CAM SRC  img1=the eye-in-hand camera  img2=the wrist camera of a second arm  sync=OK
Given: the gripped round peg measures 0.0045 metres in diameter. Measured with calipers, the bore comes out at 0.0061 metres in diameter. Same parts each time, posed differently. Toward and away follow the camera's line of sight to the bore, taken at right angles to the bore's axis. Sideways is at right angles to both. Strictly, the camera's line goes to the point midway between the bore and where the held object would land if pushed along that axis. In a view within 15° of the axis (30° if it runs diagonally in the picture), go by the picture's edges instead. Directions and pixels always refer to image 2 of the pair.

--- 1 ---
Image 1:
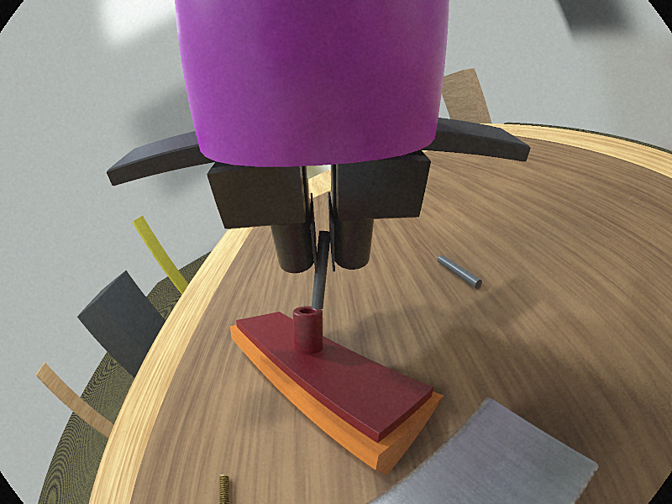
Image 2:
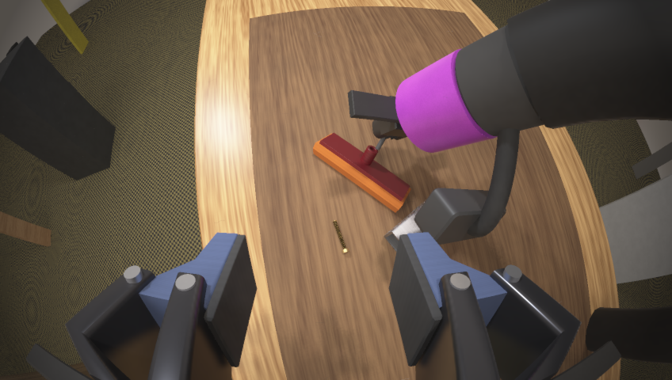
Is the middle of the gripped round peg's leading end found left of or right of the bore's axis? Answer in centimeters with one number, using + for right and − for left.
0.36

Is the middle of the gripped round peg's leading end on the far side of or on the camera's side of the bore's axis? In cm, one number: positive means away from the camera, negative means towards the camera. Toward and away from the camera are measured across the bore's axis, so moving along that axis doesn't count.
0.17
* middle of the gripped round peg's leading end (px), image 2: (377, 148)
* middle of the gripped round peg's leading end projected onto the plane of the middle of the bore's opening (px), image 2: (376, 150)
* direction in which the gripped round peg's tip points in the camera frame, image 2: [-0.40, 0.76, 0.51]
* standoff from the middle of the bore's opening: 0.16 cm

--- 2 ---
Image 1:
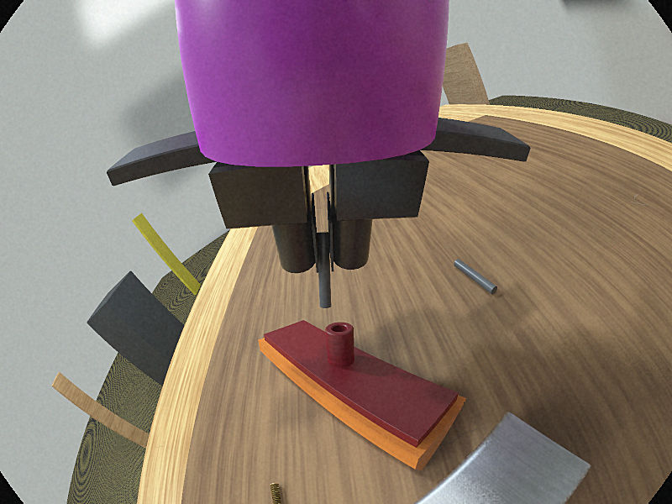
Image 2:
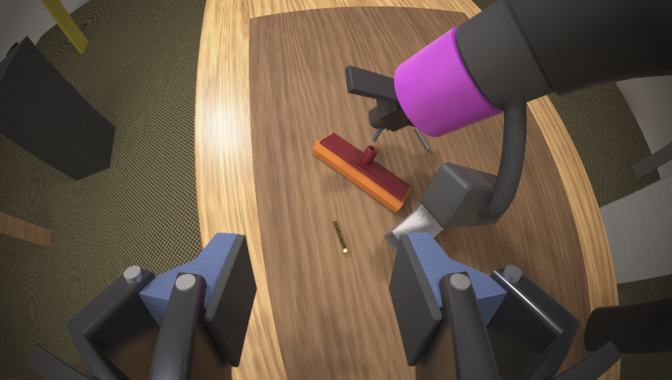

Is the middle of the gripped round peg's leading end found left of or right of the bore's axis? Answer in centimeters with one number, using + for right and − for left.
-0.36

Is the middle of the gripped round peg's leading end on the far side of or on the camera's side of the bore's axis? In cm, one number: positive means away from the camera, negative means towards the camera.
-0.34
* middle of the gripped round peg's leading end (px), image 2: (373, 140)
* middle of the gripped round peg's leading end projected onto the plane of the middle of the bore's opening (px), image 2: (368, 148)
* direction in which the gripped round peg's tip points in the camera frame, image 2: [-0.37, 0.70, 0.61]
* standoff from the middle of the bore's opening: 1.02 cm

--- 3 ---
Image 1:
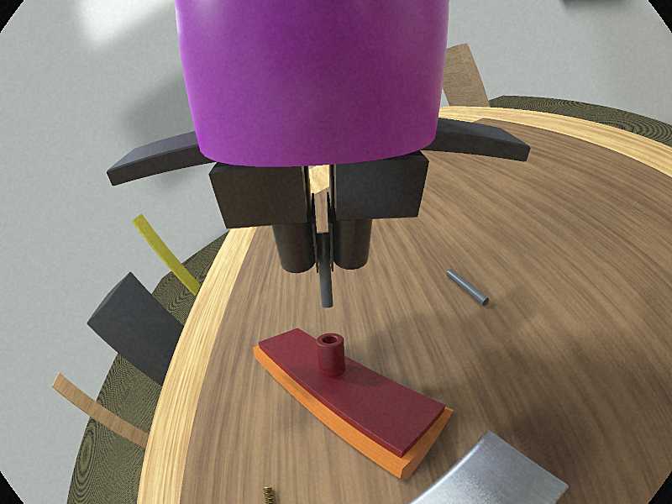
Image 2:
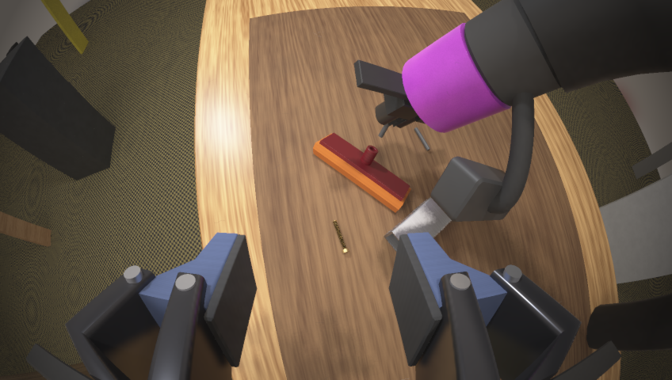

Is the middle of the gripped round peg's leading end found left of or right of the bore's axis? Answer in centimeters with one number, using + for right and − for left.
0.00

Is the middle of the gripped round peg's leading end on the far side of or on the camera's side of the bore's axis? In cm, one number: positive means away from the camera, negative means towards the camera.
0.00
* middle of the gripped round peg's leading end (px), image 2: (380, 136)
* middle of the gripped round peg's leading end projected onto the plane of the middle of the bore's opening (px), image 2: (373, 148)
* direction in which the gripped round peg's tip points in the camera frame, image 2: [-0.35, 0.69, 0.63]
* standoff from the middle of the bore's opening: 1.55 cm

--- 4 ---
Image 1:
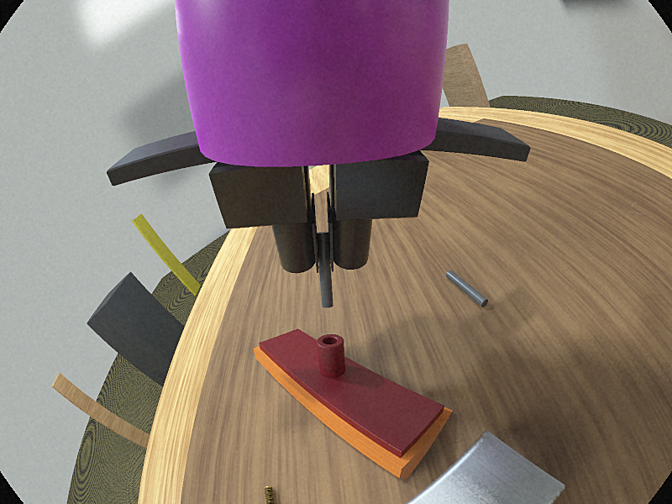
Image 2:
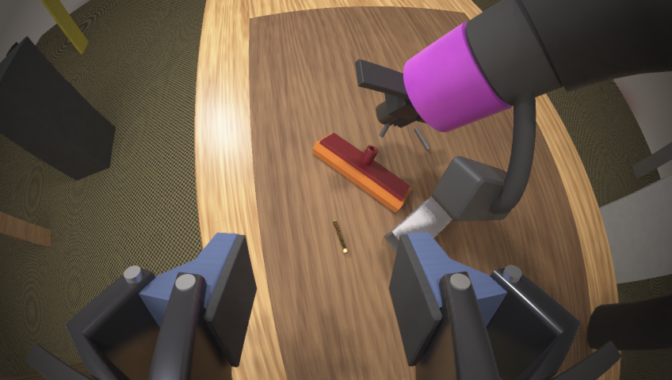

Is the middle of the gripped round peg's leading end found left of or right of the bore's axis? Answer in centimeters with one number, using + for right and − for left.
0.05

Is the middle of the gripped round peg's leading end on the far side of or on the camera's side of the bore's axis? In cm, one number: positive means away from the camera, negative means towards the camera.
-0.04
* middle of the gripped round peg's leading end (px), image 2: (381, 135)
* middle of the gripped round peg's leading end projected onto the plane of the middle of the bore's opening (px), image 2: (373, 149)
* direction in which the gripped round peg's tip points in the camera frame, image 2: [-0.35, 0.69, 0.64]
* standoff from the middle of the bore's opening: 1.63 cm
